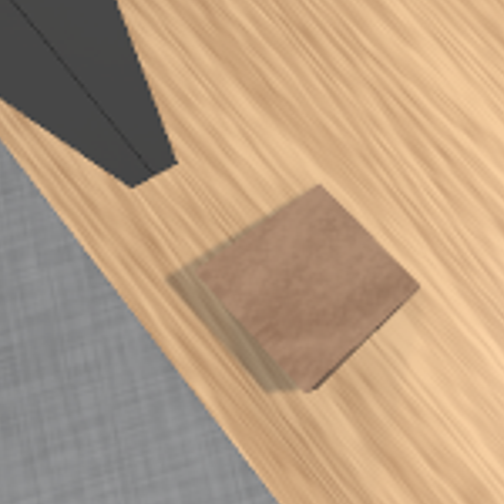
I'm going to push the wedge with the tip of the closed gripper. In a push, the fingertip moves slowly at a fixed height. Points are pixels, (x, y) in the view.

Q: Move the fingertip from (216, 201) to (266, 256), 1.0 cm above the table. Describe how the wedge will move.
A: It slides along with almost no turn.
